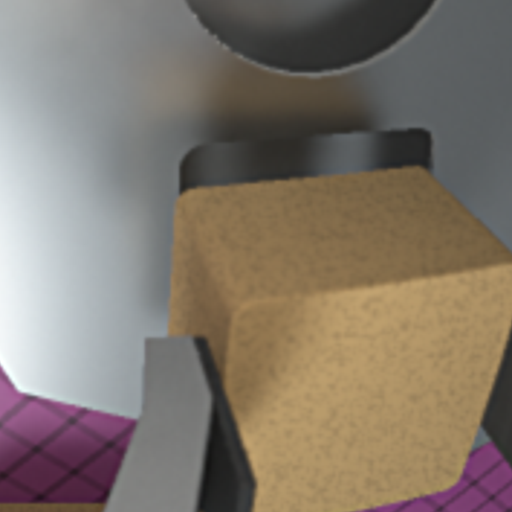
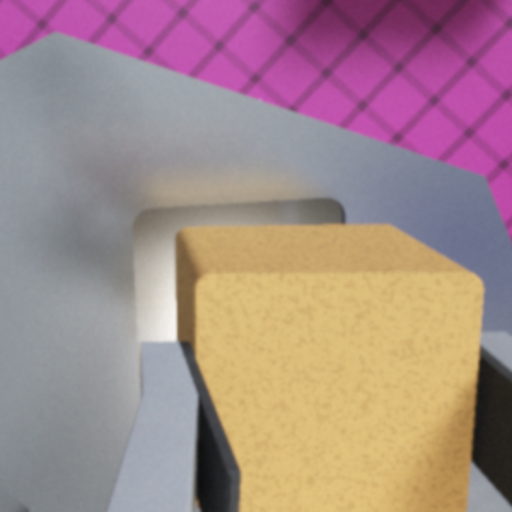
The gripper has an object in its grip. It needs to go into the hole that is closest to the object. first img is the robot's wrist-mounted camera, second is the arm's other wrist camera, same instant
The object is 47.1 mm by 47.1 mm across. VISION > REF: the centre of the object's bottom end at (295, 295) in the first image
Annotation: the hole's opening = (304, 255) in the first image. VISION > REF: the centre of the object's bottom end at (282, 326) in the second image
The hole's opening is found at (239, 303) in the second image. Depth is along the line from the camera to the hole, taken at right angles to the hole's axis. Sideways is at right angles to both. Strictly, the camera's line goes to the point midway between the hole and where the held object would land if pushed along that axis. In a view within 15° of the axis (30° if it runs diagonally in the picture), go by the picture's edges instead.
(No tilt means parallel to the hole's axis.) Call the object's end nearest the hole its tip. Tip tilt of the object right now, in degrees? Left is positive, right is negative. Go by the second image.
-5°
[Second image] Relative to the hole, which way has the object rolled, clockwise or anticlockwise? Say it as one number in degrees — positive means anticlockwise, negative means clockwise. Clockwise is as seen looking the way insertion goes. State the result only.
-1
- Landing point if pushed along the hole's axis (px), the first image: (276, 255)
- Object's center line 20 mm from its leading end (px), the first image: (336, 363)
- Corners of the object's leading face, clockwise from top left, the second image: (174, 226), (399, 223), (388, 425), (176, 420)
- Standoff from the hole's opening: 13.3 mm
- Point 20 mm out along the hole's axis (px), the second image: (266, 337)
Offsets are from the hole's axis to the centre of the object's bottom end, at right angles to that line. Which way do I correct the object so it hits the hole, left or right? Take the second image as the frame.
left
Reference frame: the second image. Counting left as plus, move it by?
5.7 mm
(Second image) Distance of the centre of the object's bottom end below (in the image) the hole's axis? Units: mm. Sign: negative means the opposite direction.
0.3
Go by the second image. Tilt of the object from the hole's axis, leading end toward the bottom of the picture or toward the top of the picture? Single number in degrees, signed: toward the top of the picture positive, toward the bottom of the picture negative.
0
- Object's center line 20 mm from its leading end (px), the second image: (309, 368)
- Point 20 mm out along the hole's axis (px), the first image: (335, 316)
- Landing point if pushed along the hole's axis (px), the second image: (263, 304)
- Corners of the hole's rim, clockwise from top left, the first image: (179, 145), (438, 126), (401, 344), (173, 370)
